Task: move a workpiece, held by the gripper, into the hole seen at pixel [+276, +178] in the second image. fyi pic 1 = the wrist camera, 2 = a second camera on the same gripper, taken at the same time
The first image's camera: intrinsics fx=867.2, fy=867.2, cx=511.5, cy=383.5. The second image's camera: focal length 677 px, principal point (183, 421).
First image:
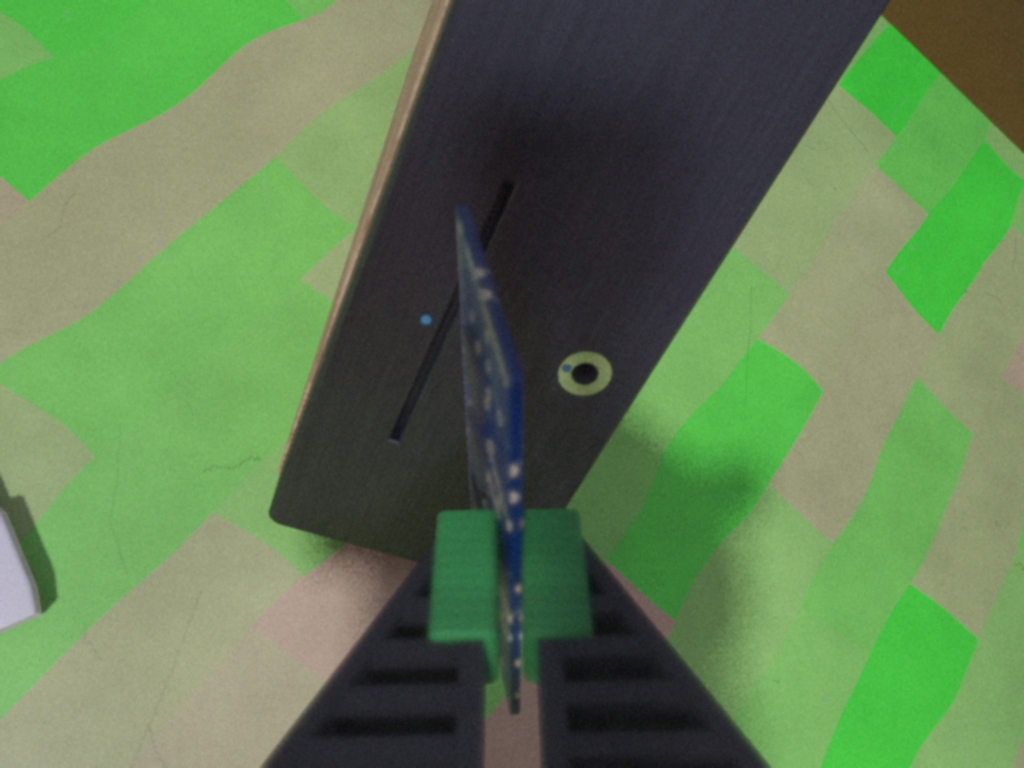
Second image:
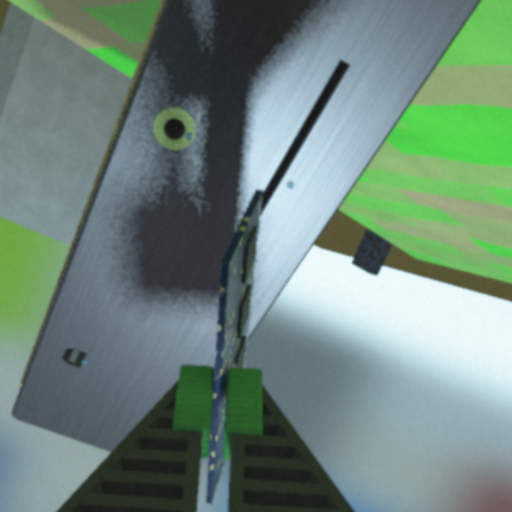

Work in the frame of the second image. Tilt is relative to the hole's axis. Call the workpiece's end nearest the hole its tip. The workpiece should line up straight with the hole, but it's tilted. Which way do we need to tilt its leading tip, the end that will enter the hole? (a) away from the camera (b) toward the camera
b

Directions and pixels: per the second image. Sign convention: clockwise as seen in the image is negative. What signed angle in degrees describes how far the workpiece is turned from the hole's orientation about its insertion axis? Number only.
24

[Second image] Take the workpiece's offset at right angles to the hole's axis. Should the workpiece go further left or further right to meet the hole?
right

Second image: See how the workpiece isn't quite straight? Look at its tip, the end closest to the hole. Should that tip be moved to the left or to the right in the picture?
Left

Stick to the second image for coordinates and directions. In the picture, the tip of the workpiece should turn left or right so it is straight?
left

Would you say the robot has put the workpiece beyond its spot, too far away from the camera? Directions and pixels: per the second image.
Yes

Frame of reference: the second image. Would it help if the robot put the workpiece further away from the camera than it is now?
No
